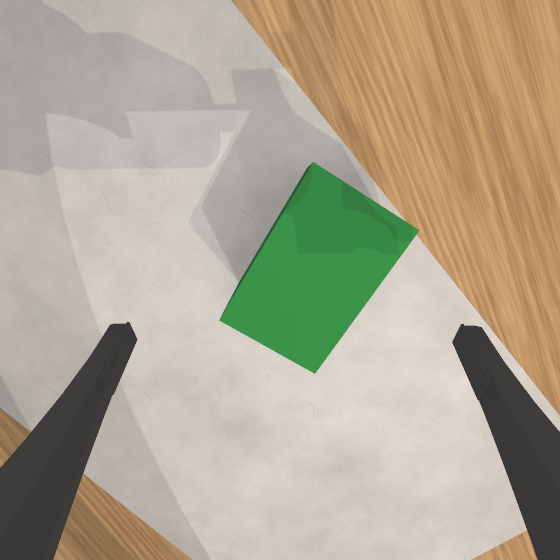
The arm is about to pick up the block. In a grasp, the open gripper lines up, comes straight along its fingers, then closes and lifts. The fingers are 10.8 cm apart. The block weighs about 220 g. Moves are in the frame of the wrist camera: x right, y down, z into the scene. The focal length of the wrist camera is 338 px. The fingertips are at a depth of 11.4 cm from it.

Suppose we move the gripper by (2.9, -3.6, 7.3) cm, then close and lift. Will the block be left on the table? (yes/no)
yes
